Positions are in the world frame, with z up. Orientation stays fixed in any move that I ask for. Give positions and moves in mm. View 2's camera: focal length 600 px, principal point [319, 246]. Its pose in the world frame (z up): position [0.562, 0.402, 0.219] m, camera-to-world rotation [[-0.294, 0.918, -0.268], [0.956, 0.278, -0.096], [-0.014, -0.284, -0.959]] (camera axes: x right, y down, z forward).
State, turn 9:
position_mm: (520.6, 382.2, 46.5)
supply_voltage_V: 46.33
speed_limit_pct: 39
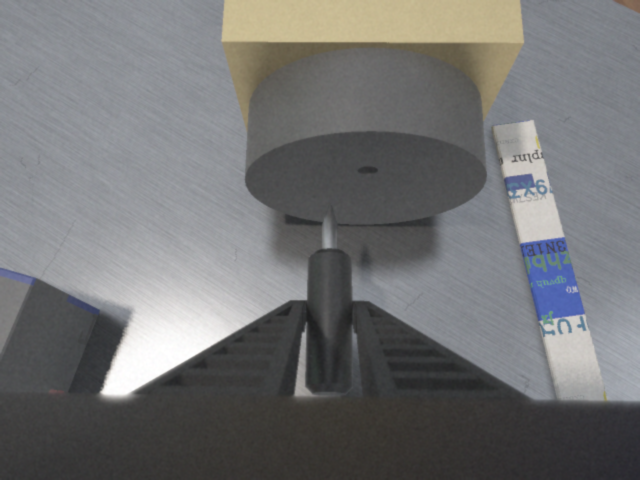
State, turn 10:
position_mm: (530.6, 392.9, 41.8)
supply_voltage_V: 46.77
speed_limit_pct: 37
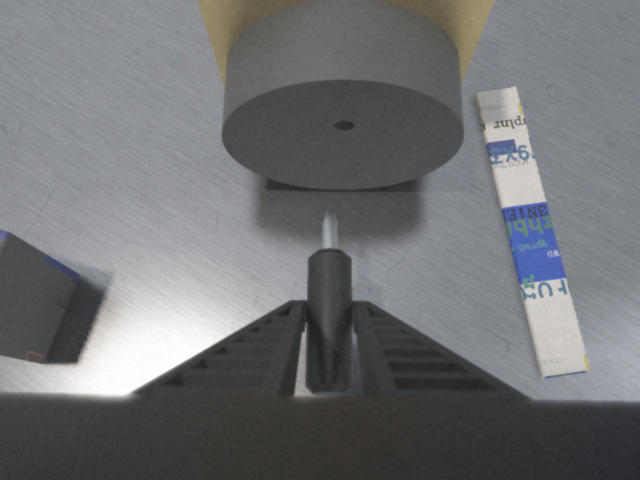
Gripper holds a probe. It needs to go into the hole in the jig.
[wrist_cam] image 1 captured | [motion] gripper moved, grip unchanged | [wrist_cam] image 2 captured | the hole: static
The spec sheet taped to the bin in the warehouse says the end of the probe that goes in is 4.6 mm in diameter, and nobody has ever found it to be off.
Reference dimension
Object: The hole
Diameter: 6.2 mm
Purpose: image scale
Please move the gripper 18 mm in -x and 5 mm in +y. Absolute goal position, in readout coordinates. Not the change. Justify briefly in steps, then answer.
Now at (530.6, 392.9, 41.8)
Move by (-18.0, 5.0, 0.0)
x: 530.6 - 18.0 = 512.6
y: 392.9 + 5.0 = 397.9
z: 41.8 + 0.0 = 41.8
=> (512.6, 397.9, 41.8)
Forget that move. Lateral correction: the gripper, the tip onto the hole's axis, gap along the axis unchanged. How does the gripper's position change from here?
(-1.1, 3.8, 11.8)
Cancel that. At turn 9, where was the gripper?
(520.6, 382.2, 46.5)
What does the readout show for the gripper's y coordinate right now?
392.9 mm
